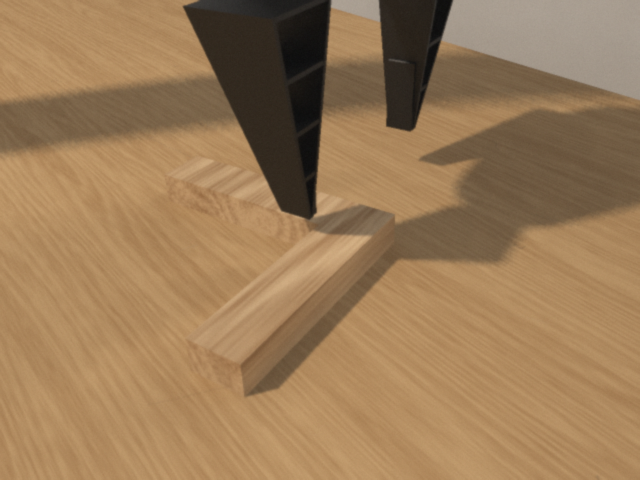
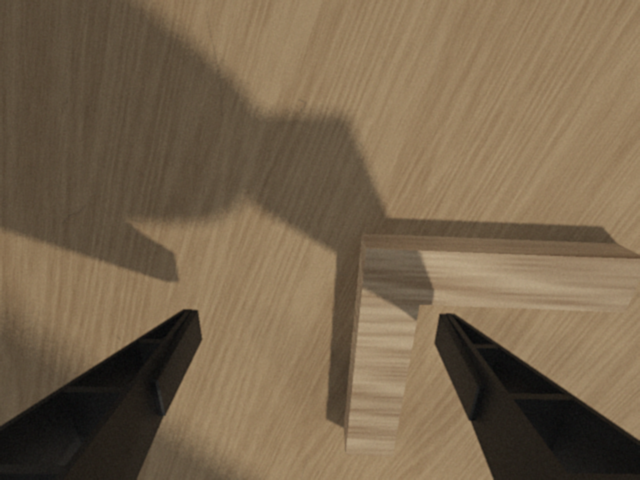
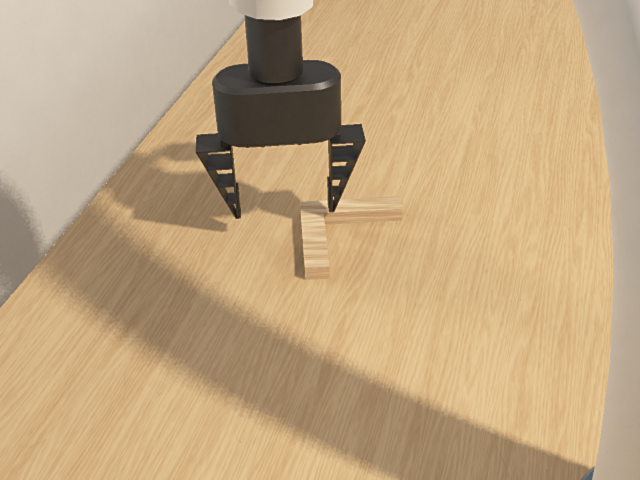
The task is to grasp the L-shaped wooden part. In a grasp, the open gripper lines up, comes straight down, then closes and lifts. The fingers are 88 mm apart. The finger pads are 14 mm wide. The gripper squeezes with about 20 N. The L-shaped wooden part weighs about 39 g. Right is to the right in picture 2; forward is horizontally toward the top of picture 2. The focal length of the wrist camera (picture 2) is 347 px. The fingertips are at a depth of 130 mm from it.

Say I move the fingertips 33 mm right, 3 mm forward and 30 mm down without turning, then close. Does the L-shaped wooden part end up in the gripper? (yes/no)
no

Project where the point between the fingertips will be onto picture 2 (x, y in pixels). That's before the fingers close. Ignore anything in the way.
(393, 279)

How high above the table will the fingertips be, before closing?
-7 mm
